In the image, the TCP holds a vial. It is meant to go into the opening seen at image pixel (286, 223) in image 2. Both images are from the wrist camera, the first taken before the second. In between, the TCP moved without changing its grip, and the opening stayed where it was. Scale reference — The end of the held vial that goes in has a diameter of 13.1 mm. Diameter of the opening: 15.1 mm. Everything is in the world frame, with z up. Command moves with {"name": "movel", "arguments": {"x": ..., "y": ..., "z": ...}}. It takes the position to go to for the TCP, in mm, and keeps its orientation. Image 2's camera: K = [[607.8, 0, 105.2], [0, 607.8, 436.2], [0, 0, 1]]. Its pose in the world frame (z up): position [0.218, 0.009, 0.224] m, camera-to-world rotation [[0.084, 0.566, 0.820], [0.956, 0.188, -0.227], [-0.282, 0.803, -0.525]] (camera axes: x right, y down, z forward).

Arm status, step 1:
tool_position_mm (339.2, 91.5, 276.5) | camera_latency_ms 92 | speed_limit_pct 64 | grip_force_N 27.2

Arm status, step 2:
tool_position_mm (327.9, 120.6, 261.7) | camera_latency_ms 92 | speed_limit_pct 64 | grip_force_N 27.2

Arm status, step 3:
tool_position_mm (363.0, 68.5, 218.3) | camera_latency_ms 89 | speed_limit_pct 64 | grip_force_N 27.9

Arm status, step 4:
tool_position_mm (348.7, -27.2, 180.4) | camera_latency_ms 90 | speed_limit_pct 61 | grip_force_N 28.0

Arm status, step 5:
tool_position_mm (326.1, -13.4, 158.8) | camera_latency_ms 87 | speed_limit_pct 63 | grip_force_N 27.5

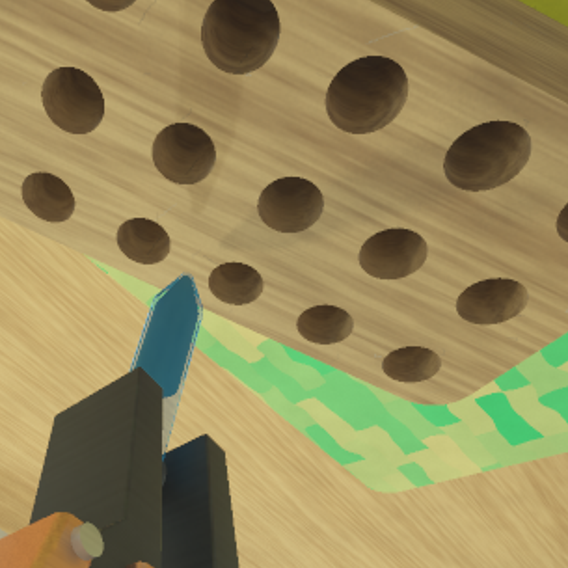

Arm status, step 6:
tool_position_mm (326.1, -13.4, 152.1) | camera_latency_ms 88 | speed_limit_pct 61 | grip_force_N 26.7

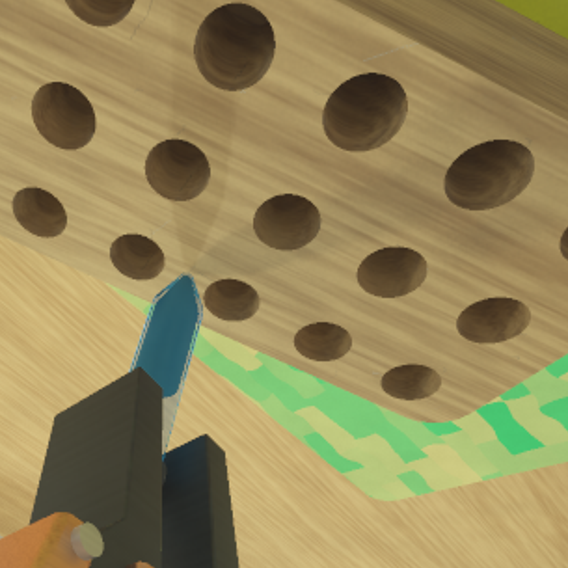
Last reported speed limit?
61%
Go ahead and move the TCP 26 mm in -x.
{"name": "movel", "arguments": {"x": 300.1, "y": -13.4, "z": 152.1}}
